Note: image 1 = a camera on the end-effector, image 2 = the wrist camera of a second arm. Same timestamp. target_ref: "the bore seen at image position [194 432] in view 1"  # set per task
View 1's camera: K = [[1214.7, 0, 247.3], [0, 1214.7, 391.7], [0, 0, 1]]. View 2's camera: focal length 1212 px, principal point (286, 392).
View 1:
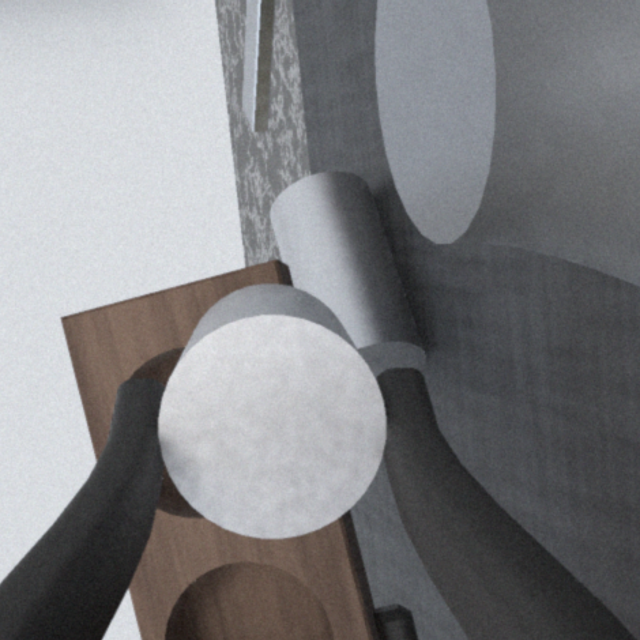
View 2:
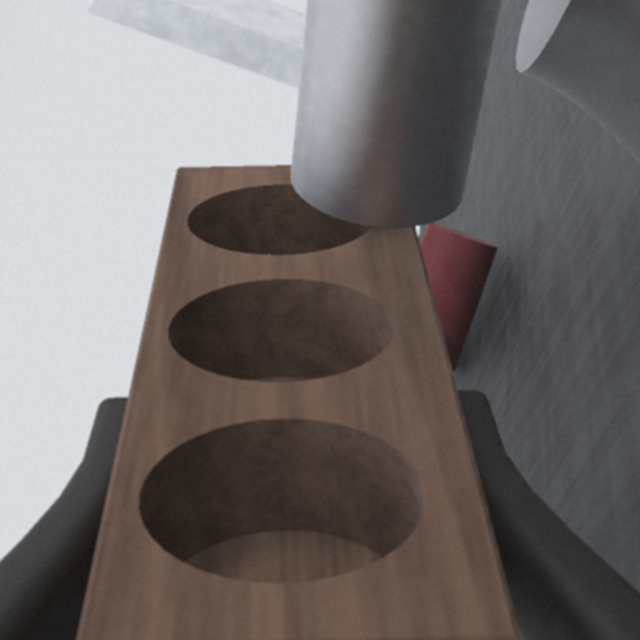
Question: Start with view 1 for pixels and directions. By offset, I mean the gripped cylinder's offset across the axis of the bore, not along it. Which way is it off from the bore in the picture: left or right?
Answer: Right
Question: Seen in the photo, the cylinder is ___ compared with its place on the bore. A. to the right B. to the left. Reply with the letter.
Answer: A
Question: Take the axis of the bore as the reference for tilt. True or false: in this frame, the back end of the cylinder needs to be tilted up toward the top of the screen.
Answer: True
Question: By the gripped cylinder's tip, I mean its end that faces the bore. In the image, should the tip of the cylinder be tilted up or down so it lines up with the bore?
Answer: down
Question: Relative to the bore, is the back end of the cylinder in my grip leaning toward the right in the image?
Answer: Yes
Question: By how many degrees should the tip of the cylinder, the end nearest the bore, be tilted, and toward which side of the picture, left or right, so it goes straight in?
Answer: 8° to the right
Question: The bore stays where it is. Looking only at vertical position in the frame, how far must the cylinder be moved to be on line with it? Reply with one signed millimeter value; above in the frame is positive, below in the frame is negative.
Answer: -12 mm
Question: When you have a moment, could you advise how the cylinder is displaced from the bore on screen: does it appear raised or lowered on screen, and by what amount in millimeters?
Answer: Raised, 12 mm
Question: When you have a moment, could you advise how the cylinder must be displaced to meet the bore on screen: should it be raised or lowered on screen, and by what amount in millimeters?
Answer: Lowered, 12 mm
